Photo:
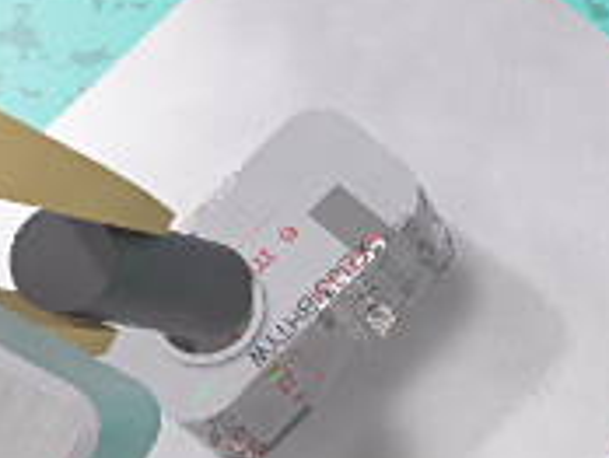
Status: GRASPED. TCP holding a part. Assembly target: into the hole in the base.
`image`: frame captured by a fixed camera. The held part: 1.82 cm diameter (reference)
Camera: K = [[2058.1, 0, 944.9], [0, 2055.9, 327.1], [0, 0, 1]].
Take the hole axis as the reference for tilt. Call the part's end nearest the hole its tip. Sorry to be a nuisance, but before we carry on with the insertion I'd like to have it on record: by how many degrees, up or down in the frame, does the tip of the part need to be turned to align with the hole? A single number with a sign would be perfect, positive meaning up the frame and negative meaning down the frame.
-13°
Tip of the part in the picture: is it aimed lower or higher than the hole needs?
higher
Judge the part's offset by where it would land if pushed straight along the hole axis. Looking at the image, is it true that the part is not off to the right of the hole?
No
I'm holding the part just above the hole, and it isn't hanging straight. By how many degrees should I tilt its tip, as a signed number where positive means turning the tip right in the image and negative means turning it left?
-8°
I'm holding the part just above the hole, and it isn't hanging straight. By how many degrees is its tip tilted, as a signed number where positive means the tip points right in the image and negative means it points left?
8°
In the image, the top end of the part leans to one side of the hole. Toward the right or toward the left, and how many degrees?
Toward the left, 8°
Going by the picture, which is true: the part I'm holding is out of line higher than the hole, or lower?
lower
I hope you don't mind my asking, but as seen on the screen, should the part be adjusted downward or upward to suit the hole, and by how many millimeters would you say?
Upward, 4.5 mm
